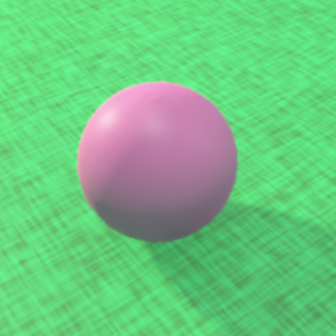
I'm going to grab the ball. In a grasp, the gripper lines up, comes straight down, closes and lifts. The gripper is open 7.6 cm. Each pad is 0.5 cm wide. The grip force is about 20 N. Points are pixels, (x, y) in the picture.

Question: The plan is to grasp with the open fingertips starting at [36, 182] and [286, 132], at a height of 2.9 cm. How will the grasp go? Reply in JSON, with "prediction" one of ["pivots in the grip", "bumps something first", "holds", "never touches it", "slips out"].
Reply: {"prediction": "holds"}
